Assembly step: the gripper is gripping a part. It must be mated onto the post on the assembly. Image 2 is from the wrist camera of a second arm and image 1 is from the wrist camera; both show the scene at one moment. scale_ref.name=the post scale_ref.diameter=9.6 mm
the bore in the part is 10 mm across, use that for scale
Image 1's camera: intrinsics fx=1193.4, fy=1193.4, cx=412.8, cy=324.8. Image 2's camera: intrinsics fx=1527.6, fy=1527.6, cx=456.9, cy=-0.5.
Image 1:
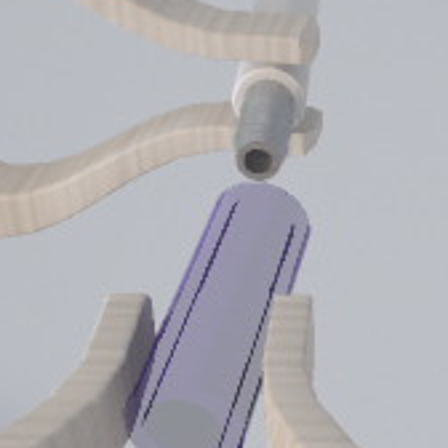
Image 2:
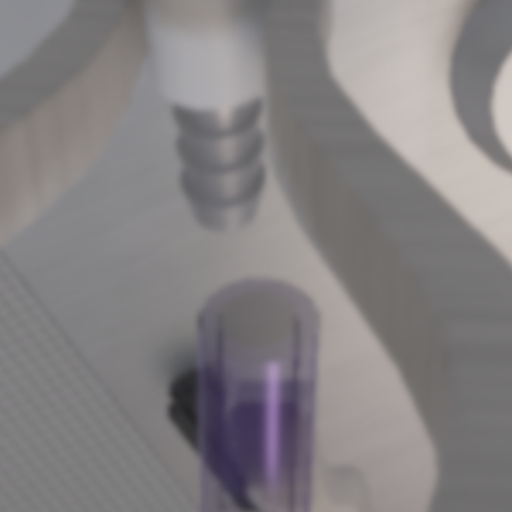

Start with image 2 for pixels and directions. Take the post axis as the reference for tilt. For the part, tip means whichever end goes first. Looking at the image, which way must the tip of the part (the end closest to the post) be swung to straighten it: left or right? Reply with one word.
left
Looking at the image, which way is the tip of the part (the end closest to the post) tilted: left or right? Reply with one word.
right
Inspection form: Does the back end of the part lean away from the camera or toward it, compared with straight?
The back end leans 7° toward the camera.
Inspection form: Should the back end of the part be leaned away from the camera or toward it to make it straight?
The back end should be leaned 7° away from the camera.
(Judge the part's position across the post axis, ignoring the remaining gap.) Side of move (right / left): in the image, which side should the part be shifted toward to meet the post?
Left
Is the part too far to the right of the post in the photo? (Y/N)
Y
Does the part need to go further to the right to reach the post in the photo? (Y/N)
N
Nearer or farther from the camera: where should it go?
nearer
